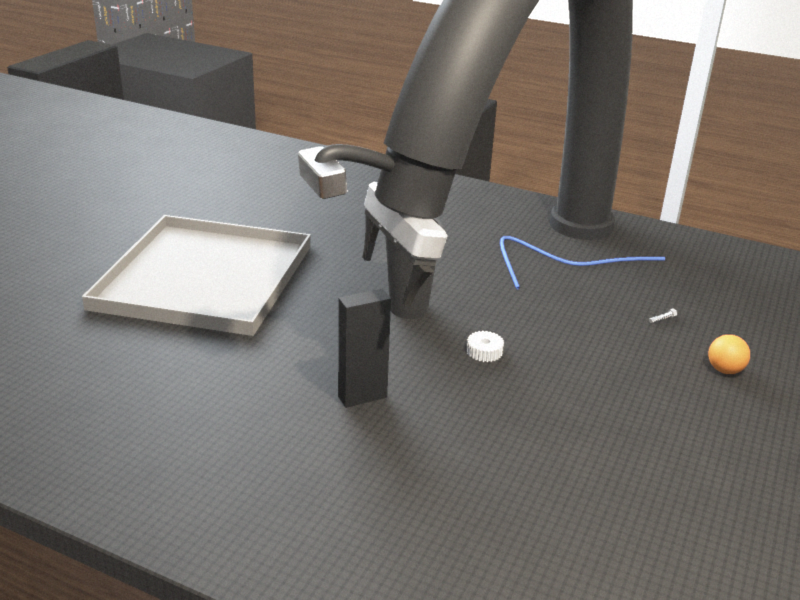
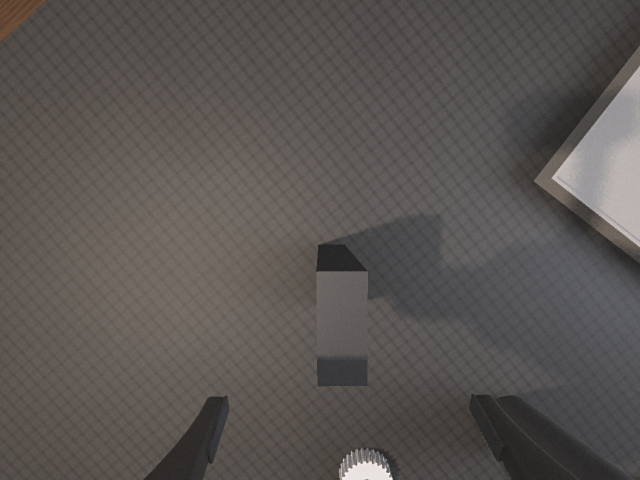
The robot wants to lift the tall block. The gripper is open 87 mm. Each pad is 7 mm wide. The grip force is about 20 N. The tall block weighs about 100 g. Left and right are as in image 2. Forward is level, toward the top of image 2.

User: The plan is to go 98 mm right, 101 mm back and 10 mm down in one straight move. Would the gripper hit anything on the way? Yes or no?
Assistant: No
